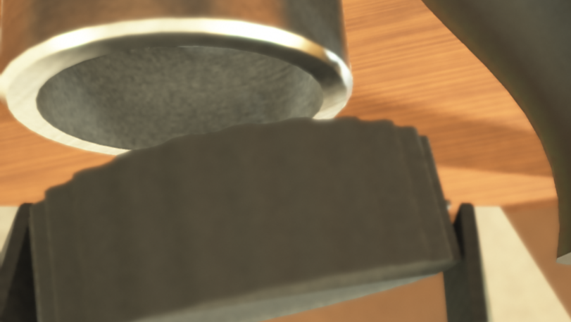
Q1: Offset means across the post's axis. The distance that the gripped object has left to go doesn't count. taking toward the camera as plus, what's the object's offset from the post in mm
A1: -3 mm

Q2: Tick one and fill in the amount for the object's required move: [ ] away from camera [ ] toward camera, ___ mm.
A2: Toward camera, 3 mm

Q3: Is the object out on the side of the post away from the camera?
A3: Yes

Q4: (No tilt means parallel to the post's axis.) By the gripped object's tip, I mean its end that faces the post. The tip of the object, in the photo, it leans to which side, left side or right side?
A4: left

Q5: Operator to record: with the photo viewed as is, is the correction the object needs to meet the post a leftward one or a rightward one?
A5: Leftward
